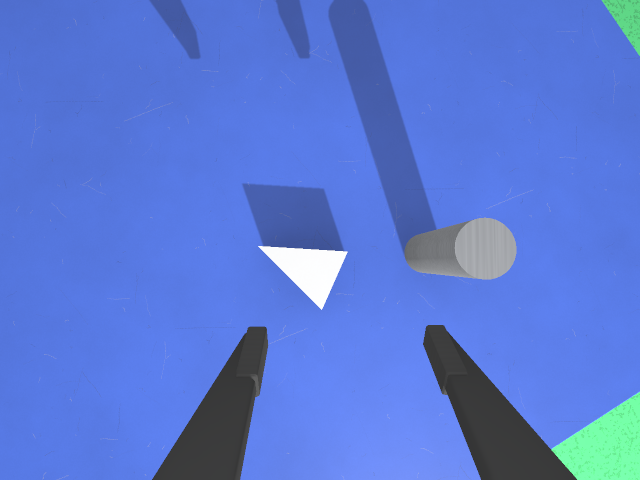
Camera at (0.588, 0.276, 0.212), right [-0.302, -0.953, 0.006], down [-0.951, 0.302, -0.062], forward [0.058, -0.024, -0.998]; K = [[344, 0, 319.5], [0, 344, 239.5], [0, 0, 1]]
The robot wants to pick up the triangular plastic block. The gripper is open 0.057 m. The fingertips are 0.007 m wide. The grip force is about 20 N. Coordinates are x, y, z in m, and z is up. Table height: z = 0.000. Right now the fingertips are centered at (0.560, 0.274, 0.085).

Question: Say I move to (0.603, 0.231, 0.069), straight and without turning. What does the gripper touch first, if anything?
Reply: The steel cylinder

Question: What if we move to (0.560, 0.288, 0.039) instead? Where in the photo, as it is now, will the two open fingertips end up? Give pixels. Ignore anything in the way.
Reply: (254, 324) and (368, 323)

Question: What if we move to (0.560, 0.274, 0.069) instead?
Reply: (273, 326) and (411, 325)
